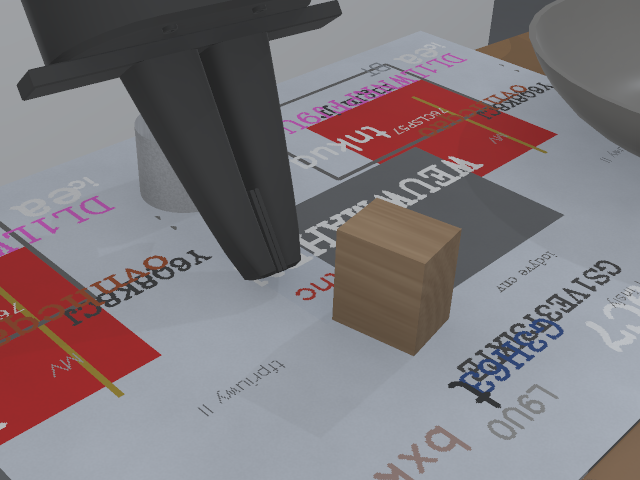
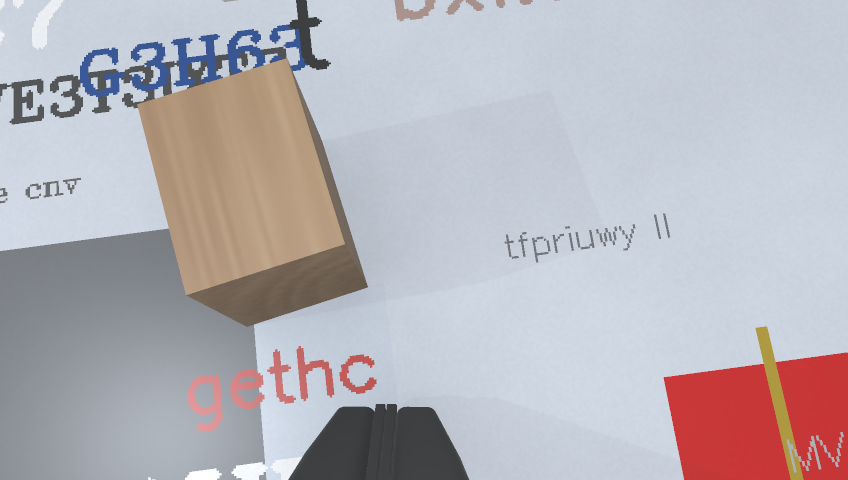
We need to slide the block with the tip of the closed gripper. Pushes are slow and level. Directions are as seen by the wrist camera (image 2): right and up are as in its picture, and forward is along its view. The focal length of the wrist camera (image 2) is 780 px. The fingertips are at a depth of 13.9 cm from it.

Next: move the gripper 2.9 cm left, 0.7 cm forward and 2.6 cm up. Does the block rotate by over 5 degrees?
Yes
